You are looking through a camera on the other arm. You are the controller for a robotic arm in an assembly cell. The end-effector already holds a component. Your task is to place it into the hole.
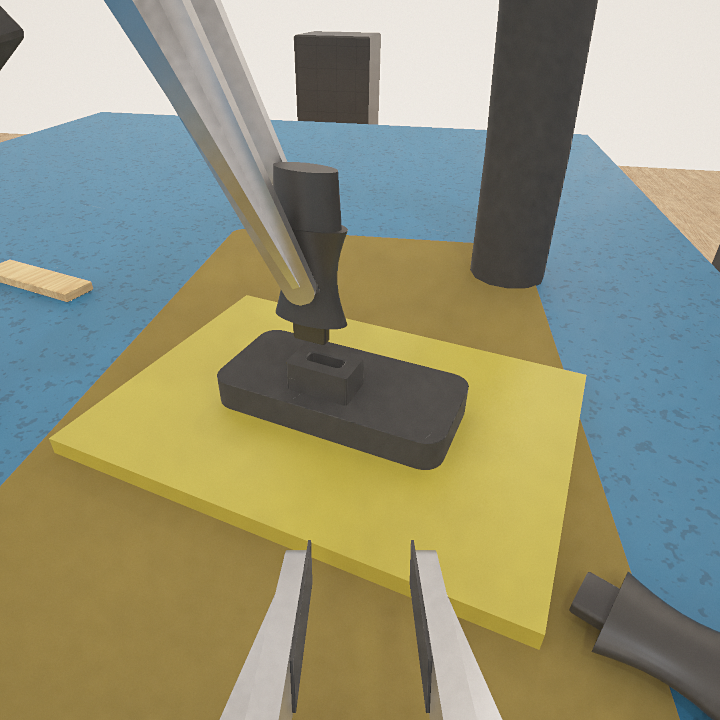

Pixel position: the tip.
(311, 338)

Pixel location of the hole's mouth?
(325, 359)

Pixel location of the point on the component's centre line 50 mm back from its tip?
(307, 224)

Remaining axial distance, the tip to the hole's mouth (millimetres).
8.7 mm

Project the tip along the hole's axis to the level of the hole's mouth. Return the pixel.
(312, 355)

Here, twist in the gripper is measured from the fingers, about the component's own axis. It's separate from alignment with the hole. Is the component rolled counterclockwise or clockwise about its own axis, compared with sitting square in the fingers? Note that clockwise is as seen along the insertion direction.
clockwise

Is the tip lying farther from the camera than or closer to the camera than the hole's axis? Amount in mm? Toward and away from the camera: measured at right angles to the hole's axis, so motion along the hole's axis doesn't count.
farther, 3.2 mm

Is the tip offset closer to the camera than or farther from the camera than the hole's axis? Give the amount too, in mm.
farther, 3.2 mm

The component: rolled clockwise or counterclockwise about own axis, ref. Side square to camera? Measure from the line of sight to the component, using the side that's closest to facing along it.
clockwise

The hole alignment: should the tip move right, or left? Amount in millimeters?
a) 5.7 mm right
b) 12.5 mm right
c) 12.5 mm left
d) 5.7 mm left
a

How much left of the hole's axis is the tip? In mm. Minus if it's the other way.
5.7
